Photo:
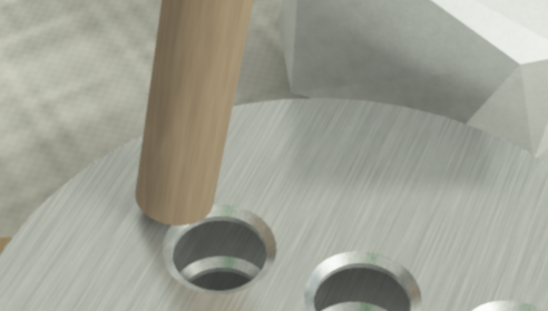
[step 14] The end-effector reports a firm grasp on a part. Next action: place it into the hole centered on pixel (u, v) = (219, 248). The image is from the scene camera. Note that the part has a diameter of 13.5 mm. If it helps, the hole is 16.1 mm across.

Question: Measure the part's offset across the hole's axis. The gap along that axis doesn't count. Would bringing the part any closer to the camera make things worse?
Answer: No

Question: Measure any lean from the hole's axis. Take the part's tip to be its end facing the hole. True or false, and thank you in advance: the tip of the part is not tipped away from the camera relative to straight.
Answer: True

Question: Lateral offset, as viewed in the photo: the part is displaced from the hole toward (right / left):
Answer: Left

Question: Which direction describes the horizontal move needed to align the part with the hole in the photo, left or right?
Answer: Right

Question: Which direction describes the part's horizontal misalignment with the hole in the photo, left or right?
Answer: Left

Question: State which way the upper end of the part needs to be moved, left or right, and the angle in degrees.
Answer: Left, 10 degrees
